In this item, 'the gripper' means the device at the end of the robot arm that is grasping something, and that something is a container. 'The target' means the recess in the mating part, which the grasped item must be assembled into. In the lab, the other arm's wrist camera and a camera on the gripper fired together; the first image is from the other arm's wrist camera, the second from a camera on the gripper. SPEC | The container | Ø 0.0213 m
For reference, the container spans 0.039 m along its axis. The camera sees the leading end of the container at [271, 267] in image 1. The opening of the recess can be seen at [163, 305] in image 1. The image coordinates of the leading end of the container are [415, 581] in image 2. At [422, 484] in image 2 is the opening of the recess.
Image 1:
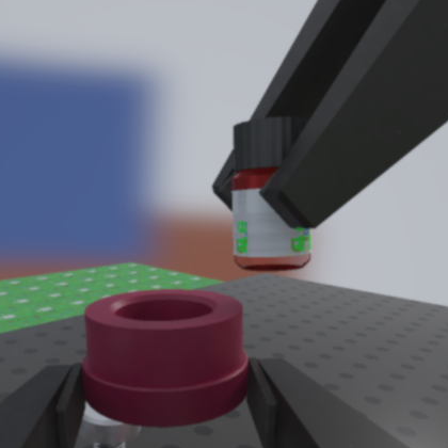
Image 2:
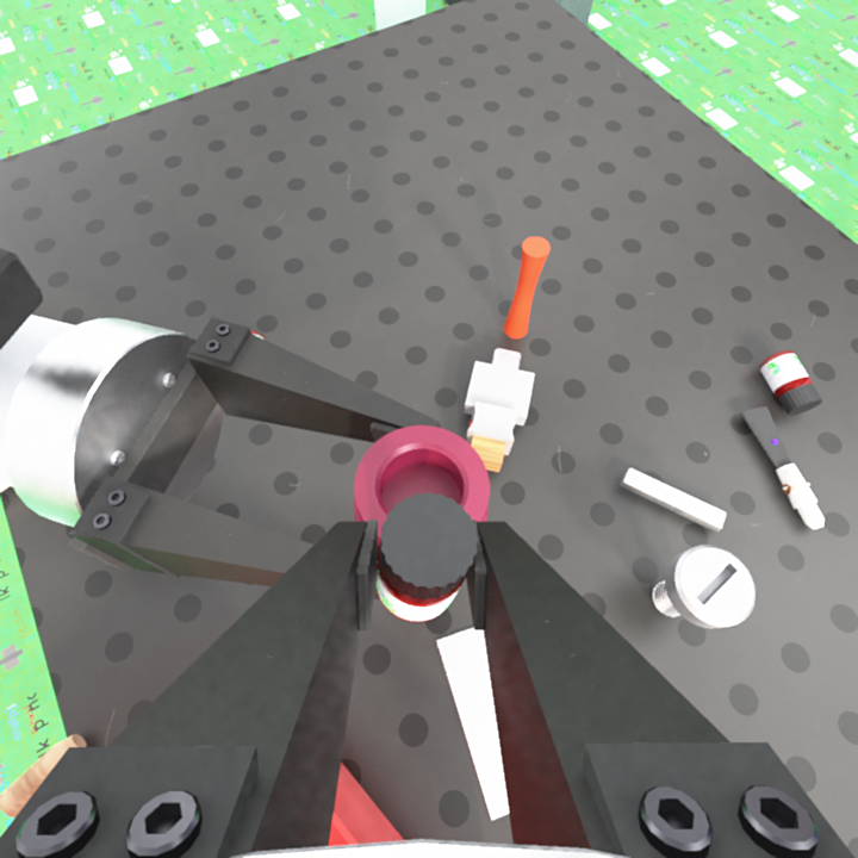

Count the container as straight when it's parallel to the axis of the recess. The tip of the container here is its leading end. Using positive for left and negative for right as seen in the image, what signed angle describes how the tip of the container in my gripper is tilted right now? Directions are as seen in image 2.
3°

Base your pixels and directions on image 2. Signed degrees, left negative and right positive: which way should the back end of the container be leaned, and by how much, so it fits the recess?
-3°

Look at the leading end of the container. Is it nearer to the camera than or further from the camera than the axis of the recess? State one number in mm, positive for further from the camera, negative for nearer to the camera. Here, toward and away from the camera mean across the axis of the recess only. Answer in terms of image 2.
-32.0

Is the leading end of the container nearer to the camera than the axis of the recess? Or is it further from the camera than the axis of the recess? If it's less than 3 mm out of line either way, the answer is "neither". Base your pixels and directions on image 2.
Nearer
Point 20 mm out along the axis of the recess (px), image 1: [161, 232]
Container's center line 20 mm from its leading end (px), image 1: [271, 196]
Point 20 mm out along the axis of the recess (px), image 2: [424, 457]
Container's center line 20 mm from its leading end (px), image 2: [421, 562]
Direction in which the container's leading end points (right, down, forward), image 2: [-0.10, 0.48, 0.87]
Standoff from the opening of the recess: 8.5 mm
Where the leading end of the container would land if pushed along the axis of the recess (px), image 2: [415, 588]
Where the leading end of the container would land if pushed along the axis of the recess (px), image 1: [271, 296]

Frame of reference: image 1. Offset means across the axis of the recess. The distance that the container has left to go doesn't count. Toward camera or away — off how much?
11.2 mm away from the camera.

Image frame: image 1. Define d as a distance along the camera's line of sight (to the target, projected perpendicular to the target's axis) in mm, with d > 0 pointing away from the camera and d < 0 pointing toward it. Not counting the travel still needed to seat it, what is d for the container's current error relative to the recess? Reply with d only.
11.2
